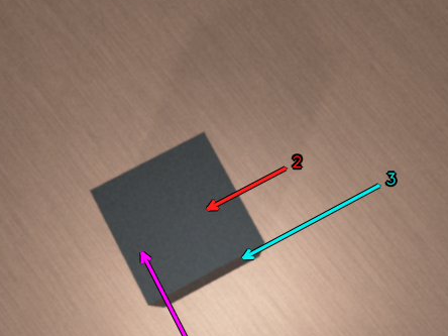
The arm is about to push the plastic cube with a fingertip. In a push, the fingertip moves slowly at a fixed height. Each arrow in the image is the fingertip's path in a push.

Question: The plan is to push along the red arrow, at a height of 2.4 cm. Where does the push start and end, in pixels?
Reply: From (284, 168) to (208, 208)

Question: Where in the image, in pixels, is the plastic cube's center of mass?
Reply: (182, 226)

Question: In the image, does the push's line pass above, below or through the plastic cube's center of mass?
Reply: Through it

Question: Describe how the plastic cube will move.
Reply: It slides along with almost no turn.
